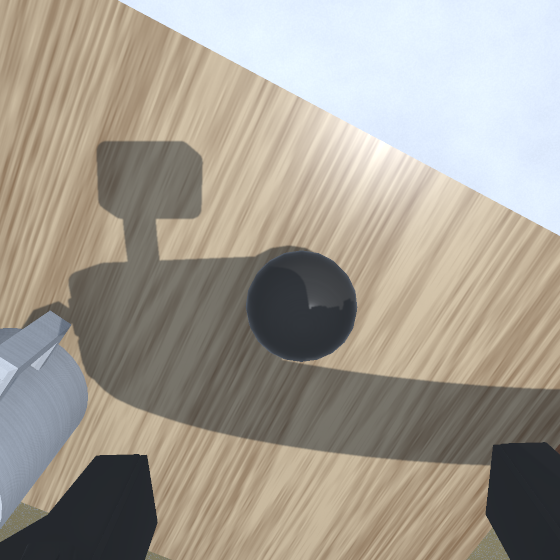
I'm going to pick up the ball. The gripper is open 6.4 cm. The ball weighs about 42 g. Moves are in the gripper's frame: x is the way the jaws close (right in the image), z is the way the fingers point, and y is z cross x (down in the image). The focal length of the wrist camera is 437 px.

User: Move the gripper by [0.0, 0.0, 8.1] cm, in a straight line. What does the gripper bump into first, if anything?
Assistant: Nothing
